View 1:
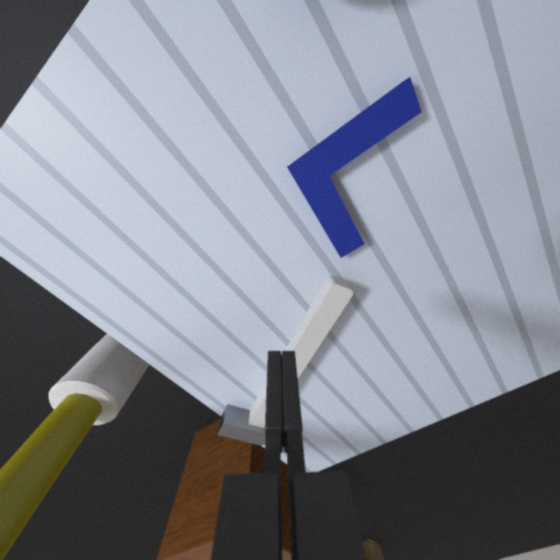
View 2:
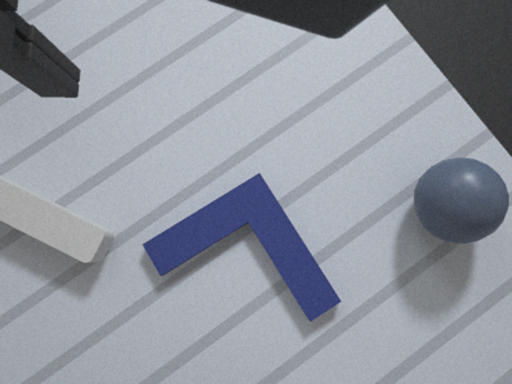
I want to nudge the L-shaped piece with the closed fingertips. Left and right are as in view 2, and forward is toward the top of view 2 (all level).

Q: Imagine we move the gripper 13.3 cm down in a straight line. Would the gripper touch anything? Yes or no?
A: No
